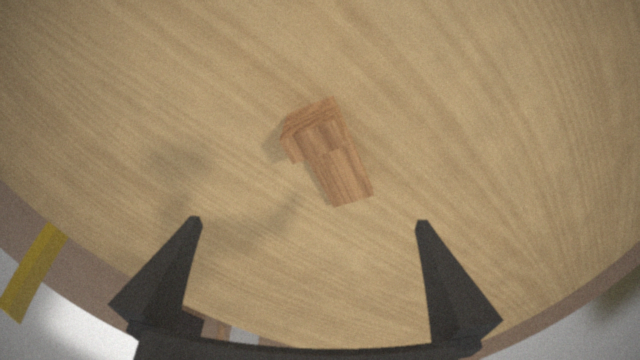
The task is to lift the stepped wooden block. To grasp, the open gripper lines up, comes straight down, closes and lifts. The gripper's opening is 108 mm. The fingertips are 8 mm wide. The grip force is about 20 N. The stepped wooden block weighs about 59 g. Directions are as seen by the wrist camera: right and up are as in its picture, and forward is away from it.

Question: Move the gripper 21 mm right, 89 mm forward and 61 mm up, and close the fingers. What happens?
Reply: It's held firmly, and lifts cleanly.

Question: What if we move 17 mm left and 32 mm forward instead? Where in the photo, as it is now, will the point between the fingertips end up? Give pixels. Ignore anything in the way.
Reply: (279, 215)

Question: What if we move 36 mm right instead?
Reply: (381, 224)
